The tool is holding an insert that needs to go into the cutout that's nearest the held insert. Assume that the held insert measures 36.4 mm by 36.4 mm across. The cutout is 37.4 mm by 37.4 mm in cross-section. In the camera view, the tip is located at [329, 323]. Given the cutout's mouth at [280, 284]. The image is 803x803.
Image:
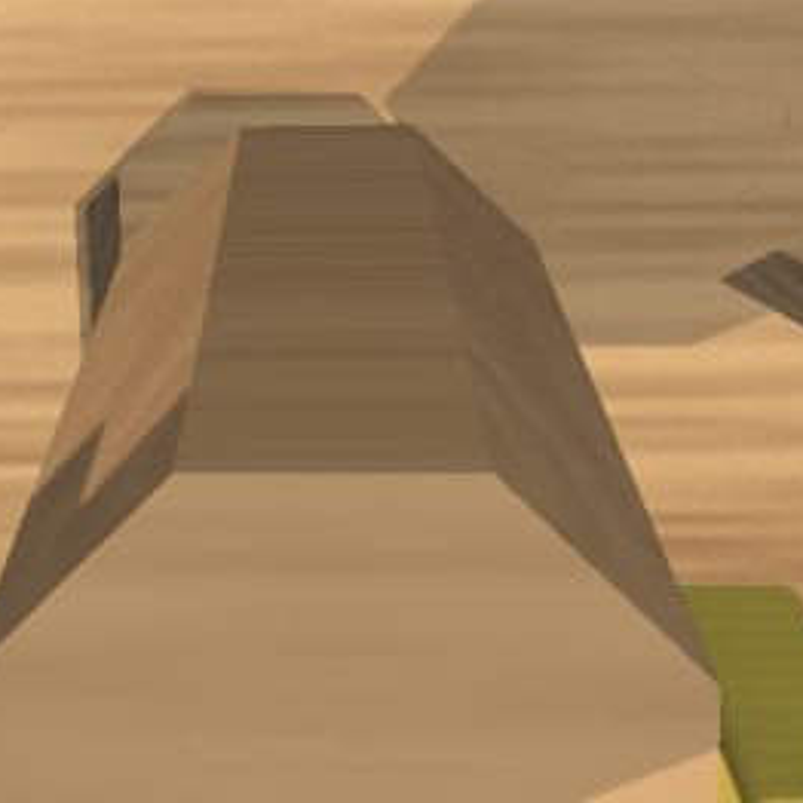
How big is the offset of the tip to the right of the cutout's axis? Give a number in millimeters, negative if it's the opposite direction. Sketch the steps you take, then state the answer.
Tip at [329, 323], cutout at [280, 284]
Gap along the axis ≈ 12.6 mm
Pushed straight in, it lands at [328, 276]
Its miss has a component of 48.0 px to the right
Scale that way ≈ 10.39 px/mm
Offset = 48.0 / 10.39 = 4.6 mm
Final answer: 4.6
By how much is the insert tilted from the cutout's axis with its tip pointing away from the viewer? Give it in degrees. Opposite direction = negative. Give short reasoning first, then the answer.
Tip at [329, 323]
50 mm back along its center line: [333, 557]
If it were straight, that would be at [334, 602]
The difference has a component of 43.7 px toward the viewer
At about 14.1 px/mm, that's 43.7 / 14.1 = 3.1 mm
Its back end leans asin(3.1 / 50) = 4° that way, so its tip points away from the viewer
Final answer: 4
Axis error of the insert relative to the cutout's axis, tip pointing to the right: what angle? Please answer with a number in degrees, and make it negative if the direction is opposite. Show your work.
Tip at [329, 323]
50 mm back along its center line: [333, 557]
If it were straight, that would be at [334, 602]
The difference has a component of 2.0 px to the left
At about 15.5 px/mm, that's 2.0 / 15.5 = 0.1 mm
Its back end leans asin(0.1 / 50) = 0° that way
Final answer: 0
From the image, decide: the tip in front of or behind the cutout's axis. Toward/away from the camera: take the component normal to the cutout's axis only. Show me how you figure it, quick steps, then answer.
Tip at [329, 323], cutout at [280, 284]
Gap along the axis ≈ 12.6 mm
Pushed straight in, it lands at [328, 276]
Its miss has a component of 8.8 px toward the viewer
Scale that way ≈ 9.83 px/mm
Offset = 8.8 / 9.83 = 0.9 mm
Final answer: in front
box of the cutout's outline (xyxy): [85, 95, 475, 463]
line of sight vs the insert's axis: 17 degrees
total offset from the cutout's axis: 4.7 mm
